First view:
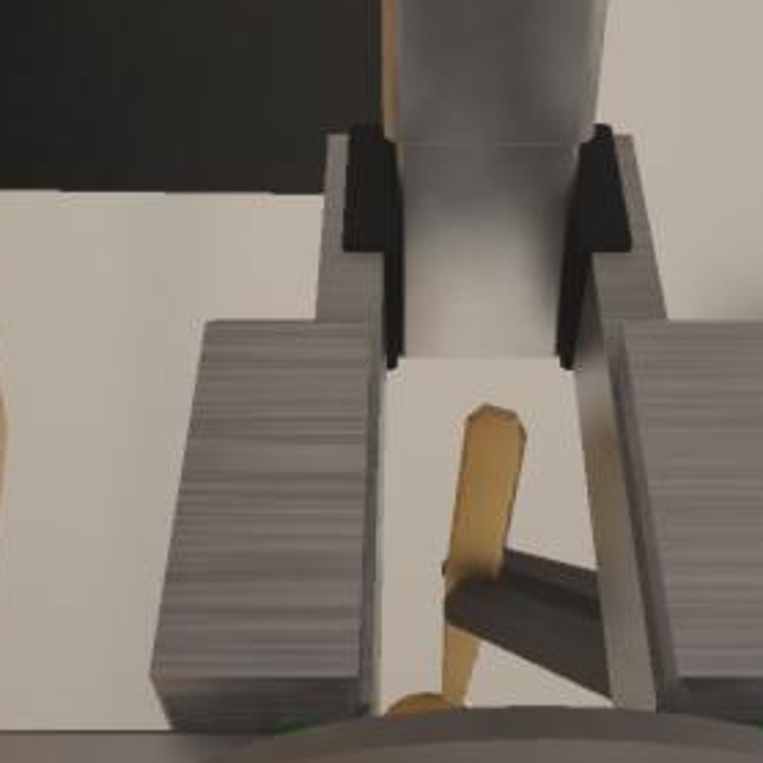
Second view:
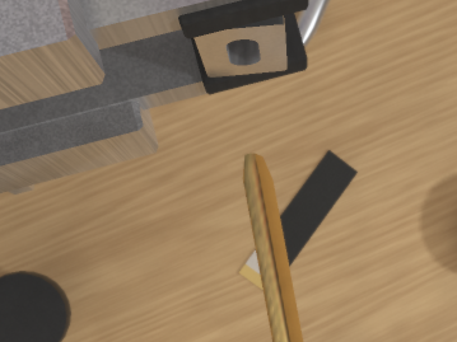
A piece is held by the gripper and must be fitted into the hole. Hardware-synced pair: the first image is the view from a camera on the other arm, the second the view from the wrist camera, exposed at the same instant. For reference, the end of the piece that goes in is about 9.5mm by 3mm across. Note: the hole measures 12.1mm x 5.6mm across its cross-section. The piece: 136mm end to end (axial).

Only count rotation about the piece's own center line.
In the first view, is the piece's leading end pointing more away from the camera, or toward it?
toward
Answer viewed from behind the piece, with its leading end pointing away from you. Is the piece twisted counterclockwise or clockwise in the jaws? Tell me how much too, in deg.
16° counterclockwise
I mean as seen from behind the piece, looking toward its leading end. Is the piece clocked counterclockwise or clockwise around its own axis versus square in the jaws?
counterclockwise
